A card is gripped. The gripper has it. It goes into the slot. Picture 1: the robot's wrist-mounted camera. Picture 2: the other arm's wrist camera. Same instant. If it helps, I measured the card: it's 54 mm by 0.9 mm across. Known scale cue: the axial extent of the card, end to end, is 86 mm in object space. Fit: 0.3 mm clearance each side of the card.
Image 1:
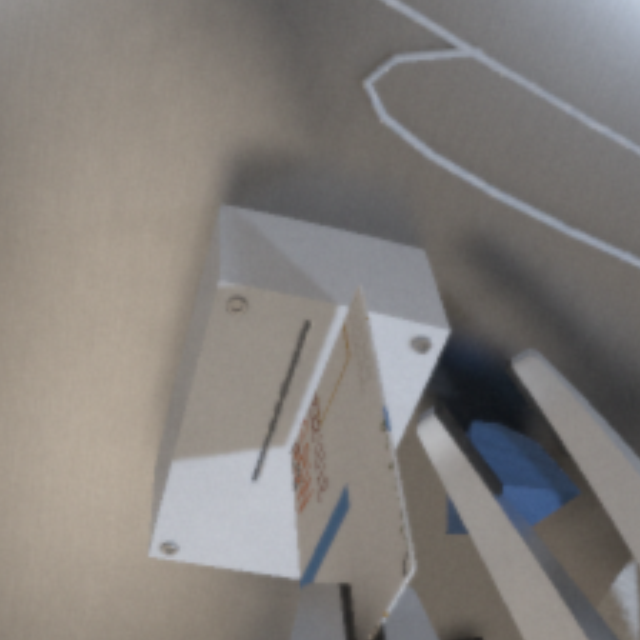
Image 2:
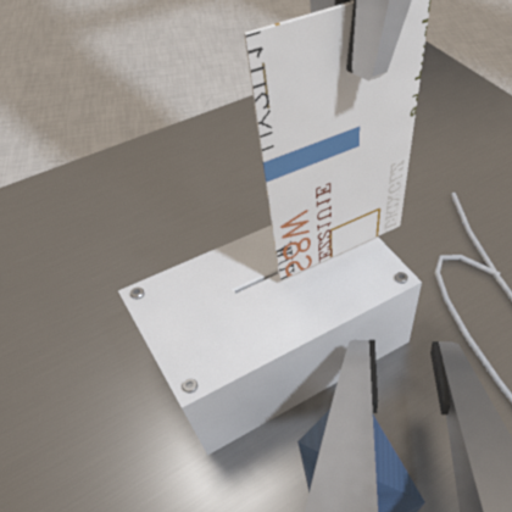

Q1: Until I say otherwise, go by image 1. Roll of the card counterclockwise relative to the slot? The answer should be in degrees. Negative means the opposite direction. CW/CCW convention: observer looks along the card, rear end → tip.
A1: -1
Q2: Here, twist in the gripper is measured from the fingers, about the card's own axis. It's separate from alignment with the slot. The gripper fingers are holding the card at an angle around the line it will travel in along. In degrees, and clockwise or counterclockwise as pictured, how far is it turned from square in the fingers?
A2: 14 degrees, clockwise
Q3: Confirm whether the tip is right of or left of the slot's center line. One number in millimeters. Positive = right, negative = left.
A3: 12.0
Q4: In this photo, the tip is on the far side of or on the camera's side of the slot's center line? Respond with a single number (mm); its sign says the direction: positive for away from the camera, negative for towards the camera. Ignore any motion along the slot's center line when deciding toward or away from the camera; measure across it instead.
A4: -12.2
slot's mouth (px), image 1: (279, 407)
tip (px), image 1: (324, 373)
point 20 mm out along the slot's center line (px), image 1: (282, 459)
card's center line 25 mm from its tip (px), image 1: (332, 440)
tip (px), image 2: (342, 251)
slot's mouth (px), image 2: (298, 261)
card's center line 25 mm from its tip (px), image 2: (342, 200)
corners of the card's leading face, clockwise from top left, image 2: (282, 277), (395, 226), (397, 227), (284, 279)
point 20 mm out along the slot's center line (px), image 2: (295, 222)
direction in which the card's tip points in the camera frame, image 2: [-0.01, 0.54, 0.84]
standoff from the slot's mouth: 3.0 mm
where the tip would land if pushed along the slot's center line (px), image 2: (342, 257)
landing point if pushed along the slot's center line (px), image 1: (323, 365)
